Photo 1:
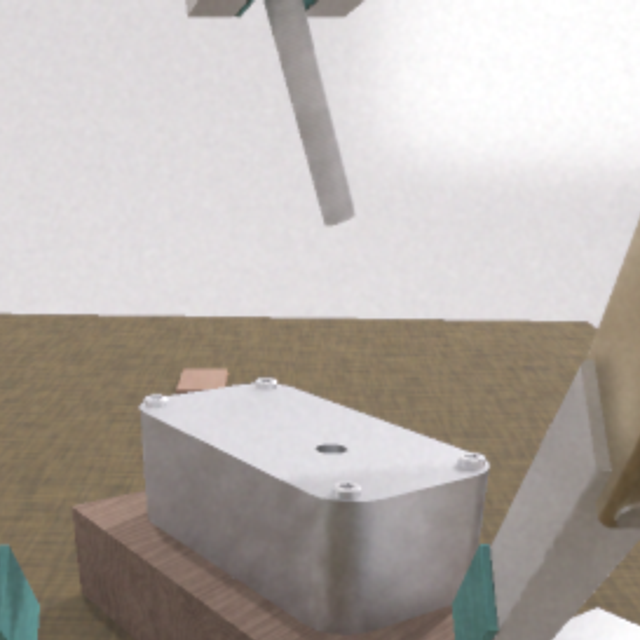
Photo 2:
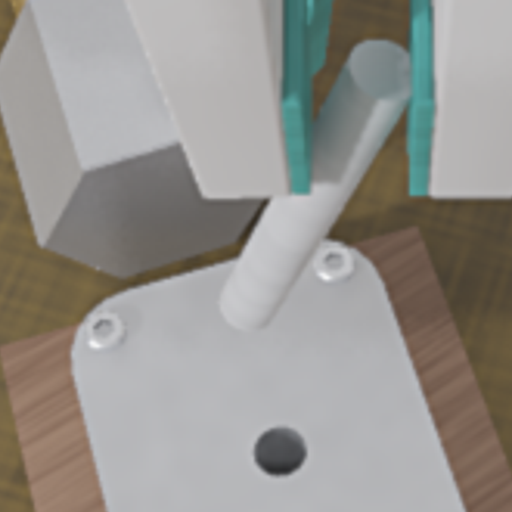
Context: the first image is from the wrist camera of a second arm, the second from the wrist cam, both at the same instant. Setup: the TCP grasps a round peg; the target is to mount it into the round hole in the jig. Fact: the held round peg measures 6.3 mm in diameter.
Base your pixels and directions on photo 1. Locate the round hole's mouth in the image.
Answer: (331, 449)
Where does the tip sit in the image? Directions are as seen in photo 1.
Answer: (340, 219)
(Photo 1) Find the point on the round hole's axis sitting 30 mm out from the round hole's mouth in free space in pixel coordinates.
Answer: (337, 298)
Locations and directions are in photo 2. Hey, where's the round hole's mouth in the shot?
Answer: (280, 451)
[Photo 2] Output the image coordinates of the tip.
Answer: (248, 304)
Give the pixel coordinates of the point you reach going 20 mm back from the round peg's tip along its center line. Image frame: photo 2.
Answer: (300, 215)
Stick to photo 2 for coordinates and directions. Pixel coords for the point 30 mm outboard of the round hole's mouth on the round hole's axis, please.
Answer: (260, 353)
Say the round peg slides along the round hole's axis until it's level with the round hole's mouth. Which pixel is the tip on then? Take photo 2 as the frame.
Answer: (279, 456)
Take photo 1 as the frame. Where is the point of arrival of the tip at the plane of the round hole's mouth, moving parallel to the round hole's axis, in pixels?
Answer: (330, 448)
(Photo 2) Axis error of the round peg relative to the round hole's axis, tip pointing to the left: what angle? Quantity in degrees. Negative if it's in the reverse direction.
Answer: +20
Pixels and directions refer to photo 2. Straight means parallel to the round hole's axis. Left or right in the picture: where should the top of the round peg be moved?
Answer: Left
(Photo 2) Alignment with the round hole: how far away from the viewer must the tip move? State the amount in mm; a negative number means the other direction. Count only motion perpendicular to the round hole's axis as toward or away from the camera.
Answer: +0.6
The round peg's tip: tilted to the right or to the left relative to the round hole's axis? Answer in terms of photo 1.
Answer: Right
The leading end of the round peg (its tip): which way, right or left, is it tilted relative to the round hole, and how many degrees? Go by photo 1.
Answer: Right, 19°
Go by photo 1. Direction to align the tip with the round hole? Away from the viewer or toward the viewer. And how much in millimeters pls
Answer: Toward, 0.6 mm
